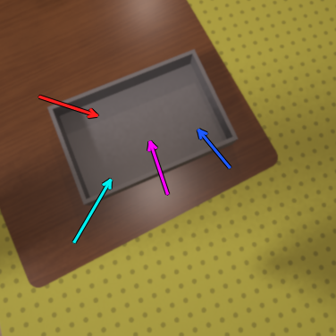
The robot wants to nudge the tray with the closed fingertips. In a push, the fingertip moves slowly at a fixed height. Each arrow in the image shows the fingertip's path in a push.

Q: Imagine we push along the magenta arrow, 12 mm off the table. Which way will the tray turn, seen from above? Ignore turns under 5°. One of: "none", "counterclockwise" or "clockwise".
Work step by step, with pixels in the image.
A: The push goes from (167, 193) to (150, 142).
In the image, it goes mostly up.
The center of mass is at (142, 127).
The push's line passes through the center of mass.
Pushing up, through the center of mass, slides it with almost no turn.
Answer: none
